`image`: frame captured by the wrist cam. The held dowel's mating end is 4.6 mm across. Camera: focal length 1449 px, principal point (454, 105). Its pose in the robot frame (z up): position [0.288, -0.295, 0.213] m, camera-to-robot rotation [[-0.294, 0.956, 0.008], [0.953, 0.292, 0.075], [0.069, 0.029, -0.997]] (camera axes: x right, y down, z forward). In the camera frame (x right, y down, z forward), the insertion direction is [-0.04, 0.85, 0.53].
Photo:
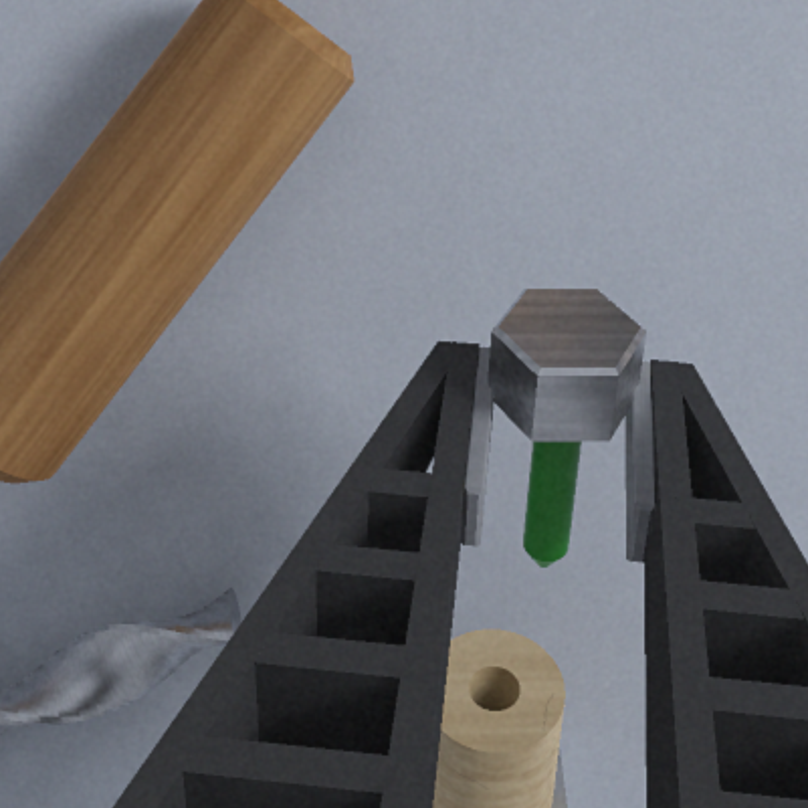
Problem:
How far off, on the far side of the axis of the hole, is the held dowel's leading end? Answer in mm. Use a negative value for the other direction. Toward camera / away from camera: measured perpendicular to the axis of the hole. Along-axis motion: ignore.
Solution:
3.3

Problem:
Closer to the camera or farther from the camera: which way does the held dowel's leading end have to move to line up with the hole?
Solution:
closer

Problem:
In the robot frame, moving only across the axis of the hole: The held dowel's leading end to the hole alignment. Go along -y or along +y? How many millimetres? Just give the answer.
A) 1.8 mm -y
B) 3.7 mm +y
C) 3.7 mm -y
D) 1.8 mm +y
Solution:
C

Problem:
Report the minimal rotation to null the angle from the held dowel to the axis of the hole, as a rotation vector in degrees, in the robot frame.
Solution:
[0, 2, 1]

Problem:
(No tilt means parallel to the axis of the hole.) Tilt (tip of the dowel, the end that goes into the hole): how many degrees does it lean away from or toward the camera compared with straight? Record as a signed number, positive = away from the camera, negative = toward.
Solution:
-2°

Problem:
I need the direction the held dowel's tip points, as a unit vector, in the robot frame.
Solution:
[0.85, 0.24, -0.48]

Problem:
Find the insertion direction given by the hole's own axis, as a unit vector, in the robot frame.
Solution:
[0.83, 0.25, -0.50]
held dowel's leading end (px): (543, 563)
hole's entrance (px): (494, 688)
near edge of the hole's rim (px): (491, 711)
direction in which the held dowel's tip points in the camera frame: [-0.05, 0.87, 0.50]
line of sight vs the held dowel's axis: 43 degrees
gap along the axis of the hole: 15.9 mm
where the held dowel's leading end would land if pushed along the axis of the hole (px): (532, 666)
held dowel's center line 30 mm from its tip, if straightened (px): (567, 334)
